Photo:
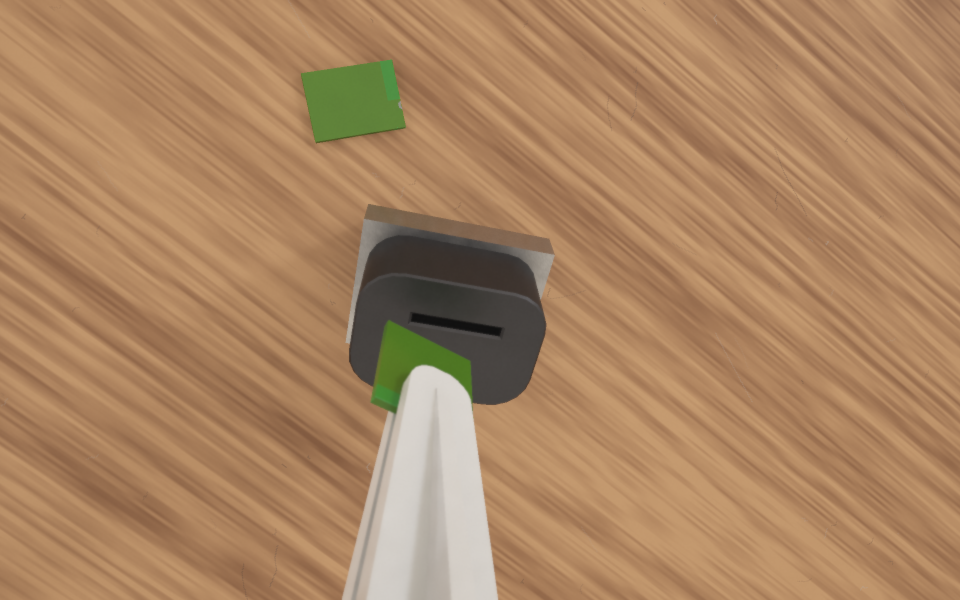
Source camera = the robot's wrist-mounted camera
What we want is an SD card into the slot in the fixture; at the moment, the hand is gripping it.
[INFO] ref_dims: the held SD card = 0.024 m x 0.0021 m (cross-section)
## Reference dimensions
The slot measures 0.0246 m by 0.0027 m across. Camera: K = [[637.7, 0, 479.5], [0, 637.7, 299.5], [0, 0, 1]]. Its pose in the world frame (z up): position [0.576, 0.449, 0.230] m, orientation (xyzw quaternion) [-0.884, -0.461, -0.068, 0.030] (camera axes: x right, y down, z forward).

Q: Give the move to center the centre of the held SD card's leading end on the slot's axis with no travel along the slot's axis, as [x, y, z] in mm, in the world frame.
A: [4.7, 5.7, 0.4]
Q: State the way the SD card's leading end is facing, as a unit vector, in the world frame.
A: [-0.32, 0.34, -0.89]
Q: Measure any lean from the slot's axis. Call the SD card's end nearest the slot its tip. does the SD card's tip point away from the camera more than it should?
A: yes
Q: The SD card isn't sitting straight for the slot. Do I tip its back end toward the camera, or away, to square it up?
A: Away
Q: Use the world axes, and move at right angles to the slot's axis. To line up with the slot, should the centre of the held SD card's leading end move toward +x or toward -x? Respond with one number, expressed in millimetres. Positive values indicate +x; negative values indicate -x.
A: 4.7
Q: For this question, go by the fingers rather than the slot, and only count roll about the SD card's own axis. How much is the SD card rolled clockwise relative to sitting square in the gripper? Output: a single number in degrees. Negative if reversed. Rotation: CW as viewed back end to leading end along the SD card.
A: 0.0
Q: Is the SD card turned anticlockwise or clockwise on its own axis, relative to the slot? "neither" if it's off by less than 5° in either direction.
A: Clockwise
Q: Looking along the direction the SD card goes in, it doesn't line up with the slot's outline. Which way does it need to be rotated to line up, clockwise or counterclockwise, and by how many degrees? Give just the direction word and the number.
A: counterclockwise 19.3
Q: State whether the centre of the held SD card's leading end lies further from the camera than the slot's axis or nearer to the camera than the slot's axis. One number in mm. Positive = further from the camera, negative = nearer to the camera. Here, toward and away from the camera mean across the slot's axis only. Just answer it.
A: -0.7
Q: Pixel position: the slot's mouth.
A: (456, 326)
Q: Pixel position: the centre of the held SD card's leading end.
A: (428, 343)
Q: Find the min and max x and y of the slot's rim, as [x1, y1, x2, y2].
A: [410, 314, 502, 337]
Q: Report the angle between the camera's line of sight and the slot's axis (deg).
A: 32.1°
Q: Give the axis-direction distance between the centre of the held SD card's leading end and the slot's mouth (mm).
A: 9.4 mm
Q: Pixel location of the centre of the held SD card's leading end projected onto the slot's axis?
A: (457, 345)
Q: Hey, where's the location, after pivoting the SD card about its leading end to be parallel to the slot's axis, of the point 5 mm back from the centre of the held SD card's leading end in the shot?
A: (427, 354)
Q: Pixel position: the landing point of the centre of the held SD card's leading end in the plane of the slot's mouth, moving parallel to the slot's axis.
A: (429, 324)
